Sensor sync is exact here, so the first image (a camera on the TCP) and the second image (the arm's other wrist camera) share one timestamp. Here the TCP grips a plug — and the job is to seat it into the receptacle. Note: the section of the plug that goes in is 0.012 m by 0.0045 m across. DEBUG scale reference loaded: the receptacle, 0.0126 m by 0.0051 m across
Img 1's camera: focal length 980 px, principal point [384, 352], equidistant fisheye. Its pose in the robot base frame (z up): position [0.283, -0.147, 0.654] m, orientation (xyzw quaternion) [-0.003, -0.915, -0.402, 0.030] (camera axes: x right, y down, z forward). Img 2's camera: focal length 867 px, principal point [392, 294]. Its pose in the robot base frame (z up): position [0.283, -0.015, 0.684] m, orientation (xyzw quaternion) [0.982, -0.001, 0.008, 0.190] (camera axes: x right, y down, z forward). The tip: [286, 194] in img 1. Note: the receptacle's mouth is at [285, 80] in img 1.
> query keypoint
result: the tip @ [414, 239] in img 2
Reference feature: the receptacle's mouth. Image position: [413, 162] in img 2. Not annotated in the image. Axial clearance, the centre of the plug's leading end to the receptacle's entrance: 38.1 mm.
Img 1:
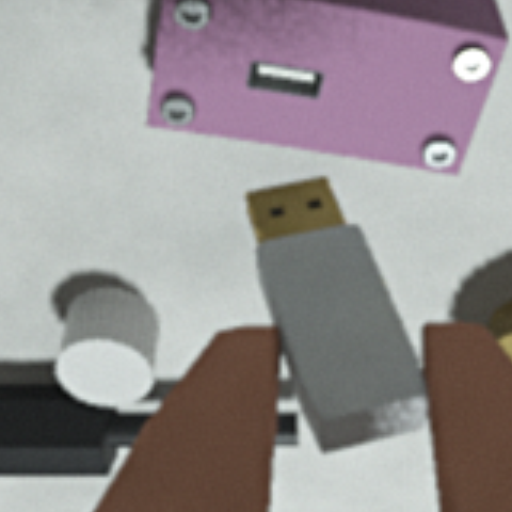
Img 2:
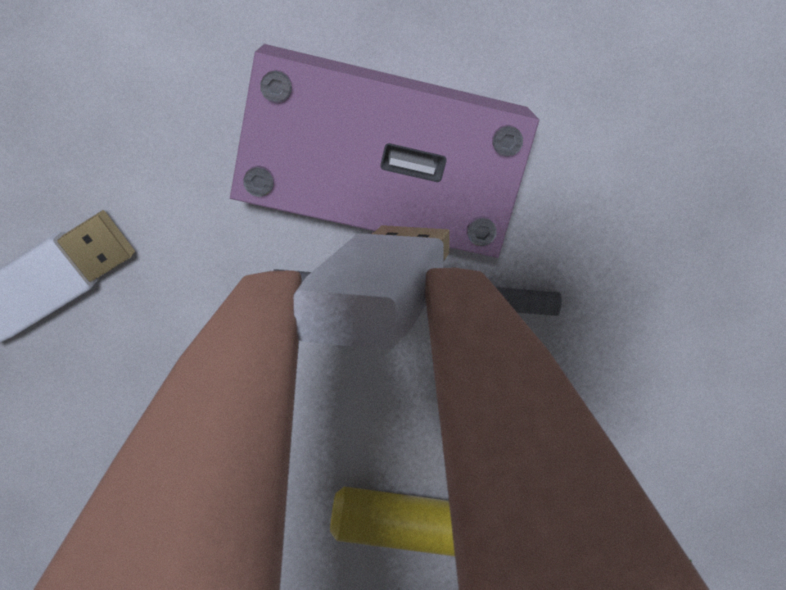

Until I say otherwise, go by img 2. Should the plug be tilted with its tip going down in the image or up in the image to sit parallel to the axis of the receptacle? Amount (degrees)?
4° up

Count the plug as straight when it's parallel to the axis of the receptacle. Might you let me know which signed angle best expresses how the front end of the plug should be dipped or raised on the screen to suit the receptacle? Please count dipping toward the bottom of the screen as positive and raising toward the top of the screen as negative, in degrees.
-4°

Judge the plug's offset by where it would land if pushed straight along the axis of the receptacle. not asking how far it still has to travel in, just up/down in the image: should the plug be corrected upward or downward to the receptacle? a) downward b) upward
b

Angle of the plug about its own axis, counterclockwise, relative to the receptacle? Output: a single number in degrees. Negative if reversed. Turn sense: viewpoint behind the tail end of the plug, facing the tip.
+14

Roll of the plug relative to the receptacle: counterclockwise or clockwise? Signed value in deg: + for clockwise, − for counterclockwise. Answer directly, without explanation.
-14

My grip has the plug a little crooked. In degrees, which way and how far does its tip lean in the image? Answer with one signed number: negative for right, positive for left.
-15°

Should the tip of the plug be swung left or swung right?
It should be swung left.

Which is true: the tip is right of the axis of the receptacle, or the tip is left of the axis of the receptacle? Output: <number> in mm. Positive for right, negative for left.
-1

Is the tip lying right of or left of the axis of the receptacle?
Left

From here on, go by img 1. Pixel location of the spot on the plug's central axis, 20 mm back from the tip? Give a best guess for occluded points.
[324, 293]

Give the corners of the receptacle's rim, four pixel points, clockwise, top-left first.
[252, 62], [323, 74], [317, 97], [247, 86]

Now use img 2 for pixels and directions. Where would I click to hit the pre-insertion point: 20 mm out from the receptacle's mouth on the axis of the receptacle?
[417, 187]

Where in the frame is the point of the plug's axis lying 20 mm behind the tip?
[386, 272]

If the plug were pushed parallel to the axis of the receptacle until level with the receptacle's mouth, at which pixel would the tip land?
[407, 183]

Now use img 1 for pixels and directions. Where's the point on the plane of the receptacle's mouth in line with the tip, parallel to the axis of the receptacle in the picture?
[291, 58]
